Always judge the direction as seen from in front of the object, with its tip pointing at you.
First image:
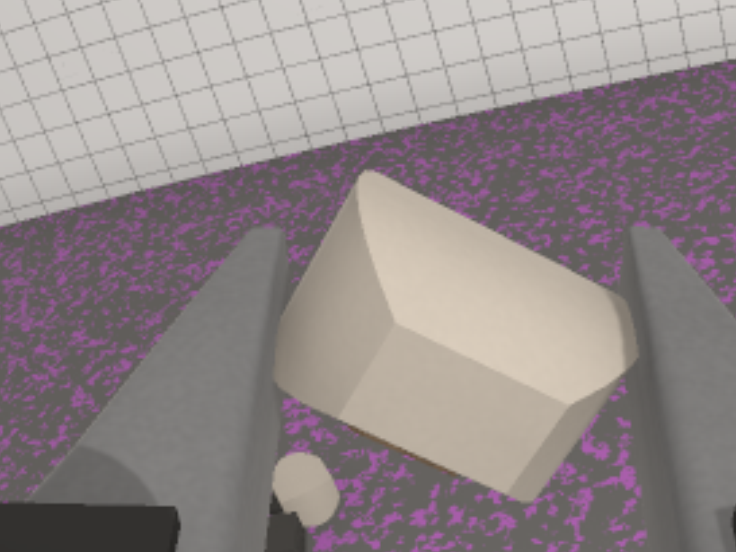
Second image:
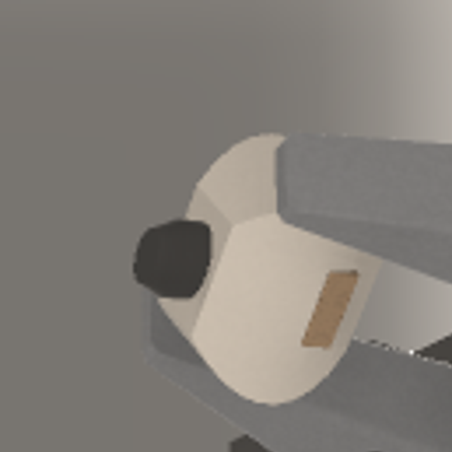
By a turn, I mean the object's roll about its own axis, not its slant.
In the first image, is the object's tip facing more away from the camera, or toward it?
away
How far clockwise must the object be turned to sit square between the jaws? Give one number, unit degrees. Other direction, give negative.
29
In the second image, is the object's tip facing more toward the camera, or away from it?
toward
